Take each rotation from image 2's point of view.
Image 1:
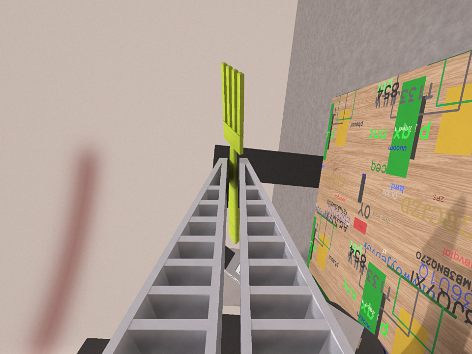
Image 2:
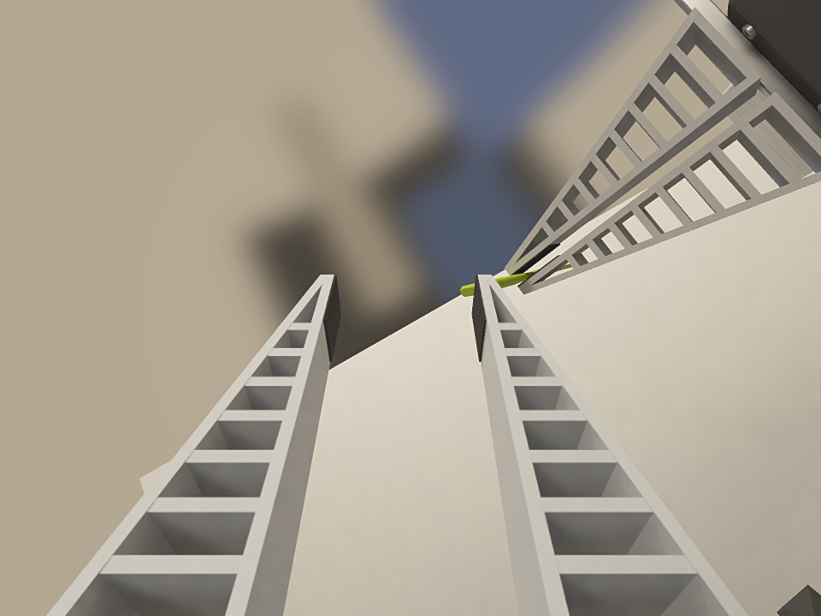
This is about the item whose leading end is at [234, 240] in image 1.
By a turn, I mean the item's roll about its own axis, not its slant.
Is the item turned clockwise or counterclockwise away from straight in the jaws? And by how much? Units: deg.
27 deg clockwise
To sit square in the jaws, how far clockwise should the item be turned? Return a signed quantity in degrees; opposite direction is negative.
-27
